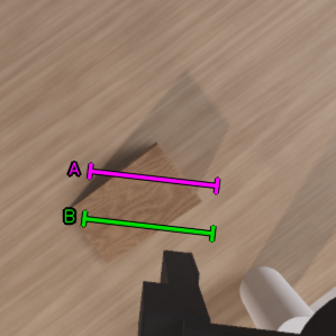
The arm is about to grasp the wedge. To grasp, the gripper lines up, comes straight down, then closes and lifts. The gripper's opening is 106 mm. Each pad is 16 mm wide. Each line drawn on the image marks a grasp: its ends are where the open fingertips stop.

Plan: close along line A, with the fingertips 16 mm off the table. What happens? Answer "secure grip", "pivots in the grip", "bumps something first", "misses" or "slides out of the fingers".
slides out of the fingers
